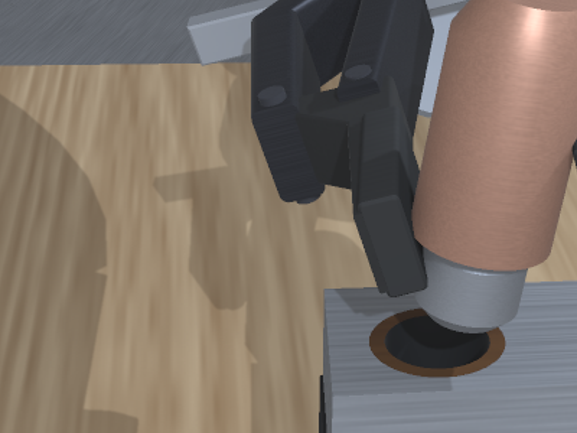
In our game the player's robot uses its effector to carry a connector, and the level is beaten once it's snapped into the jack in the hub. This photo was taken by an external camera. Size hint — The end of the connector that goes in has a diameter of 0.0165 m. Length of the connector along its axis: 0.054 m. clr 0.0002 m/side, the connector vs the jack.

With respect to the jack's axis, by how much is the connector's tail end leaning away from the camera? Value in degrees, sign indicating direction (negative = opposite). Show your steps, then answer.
If it were straight, the connector would be seen about 60° from end-on
It's seen about 61° from end-on
Its tail end leans 61 - 60 = 1° away from the camera, so its tip points toward the camera
So: 1
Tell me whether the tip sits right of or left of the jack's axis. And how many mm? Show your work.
Tip at (463, 313), jack at (437, 341)
Gap along the axis ≈ 8.3 mm
Pushed straight in, it lands at (460, 359)
Its miss has a component of 24.1 px right
Scale that way ≈ 6.27 px/mm
Offset = 24.1 / 6.27 = 3.8 mm
So: 3.8 mm right
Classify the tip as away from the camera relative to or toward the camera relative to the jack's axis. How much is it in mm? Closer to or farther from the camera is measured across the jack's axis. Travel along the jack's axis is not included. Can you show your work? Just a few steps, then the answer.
Tip at (463, 313), jack at (437, 341)
Gap along the axis ≈ 8.3 mm
Pushed straight in, it lands at (460, 359)
Its miss has a component of 17.8 px toward the camera
Scale that way ≈ 3.25 px/mm
Offset = 17.8 / 3.25 = 5.5 mm
So: 5.5 mm toward
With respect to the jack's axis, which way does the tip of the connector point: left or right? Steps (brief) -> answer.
Tip at (463, 313)
50 mm back along its center line: (529, 18)
If it were straight, that would be at (479, 12)
The difference has a component of 50.8 px right
At about 6.87 px/mm, that's 50.8 / 6.87 = 7.4 mm
Its tail end leans asin(7.4 / 50) = 9° that way, so its tip points left
So: left
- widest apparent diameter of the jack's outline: 105 px
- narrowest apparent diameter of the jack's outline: 54 px
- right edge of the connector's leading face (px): (499, 319)
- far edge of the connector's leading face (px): (463, 296)
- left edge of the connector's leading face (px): (426, 307)
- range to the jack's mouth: 25.6 cm
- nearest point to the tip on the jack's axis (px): (439, 295)
